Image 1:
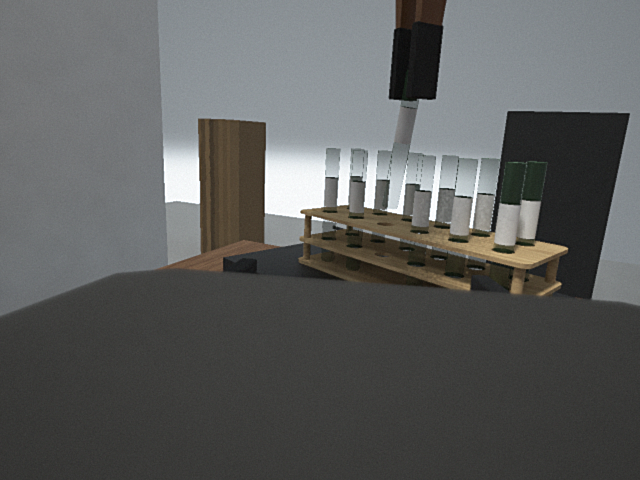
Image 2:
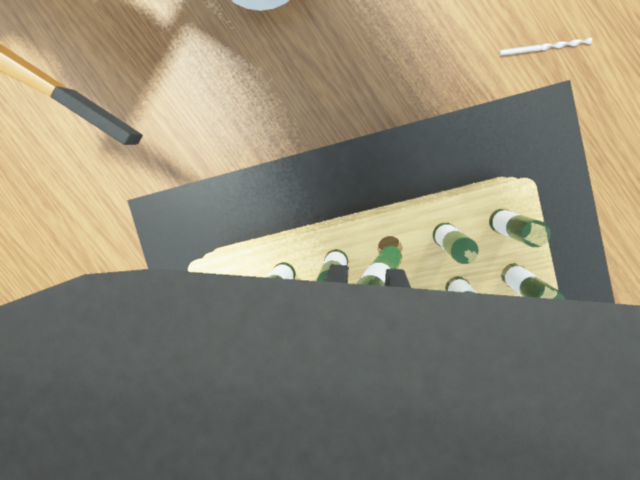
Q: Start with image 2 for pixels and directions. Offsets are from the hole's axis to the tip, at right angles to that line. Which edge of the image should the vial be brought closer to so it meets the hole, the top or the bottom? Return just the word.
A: top
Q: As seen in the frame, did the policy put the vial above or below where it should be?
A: Below
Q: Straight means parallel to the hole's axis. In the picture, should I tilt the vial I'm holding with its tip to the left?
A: Yes
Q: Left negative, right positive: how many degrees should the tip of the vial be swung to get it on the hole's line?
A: -9°
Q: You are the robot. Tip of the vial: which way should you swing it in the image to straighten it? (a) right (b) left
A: b
